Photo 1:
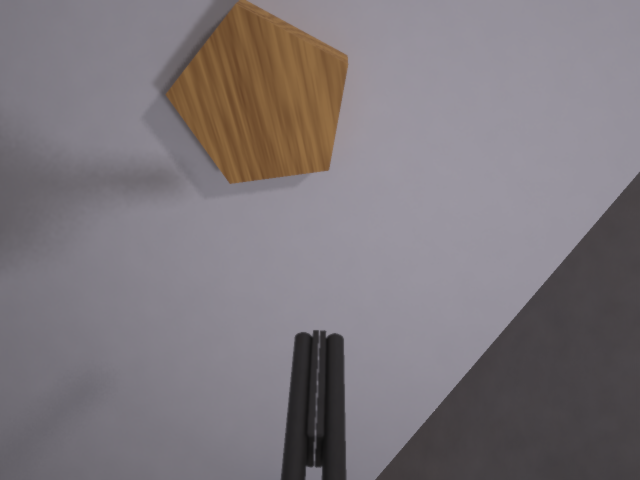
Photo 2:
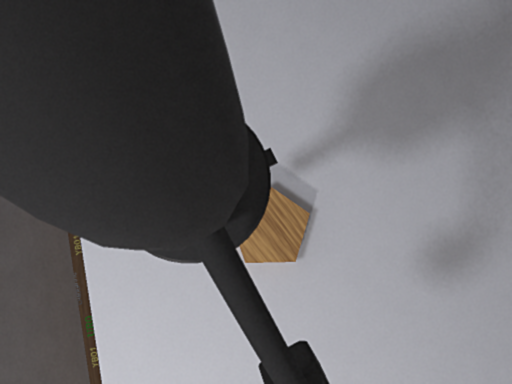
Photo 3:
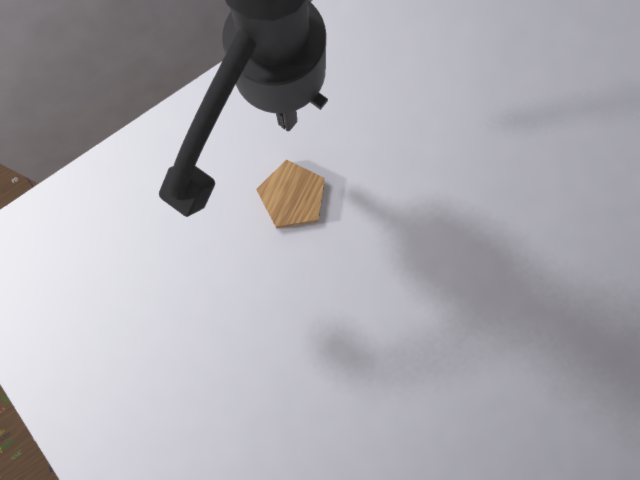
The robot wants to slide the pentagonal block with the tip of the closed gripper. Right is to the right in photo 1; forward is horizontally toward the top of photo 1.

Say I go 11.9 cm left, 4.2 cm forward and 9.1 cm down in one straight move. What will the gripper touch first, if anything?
Nothing
